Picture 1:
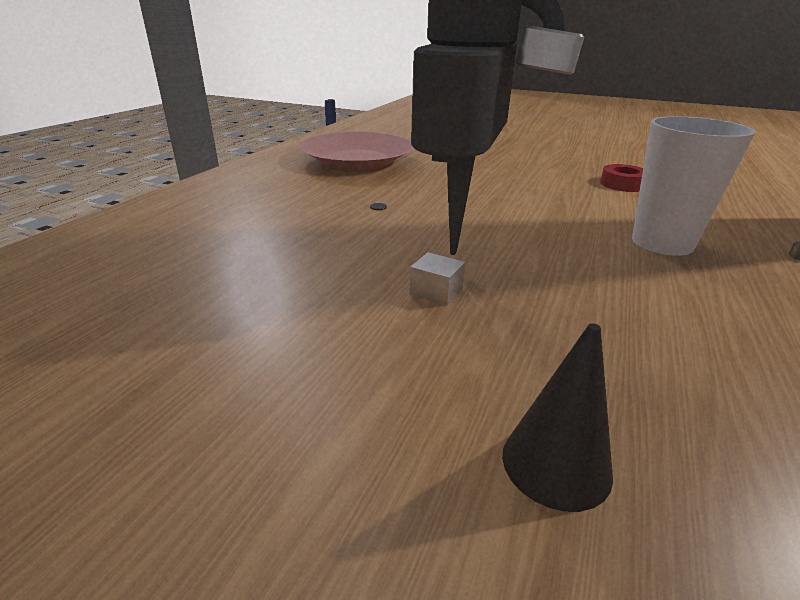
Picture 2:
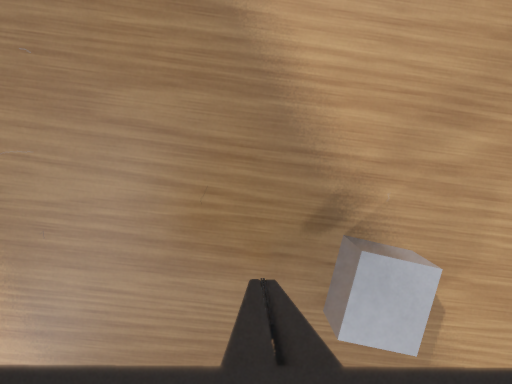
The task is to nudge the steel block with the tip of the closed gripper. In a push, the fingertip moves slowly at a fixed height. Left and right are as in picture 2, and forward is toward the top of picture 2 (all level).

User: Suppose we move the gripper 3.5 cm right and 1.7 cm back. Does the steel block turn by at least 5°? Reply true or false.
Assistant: true
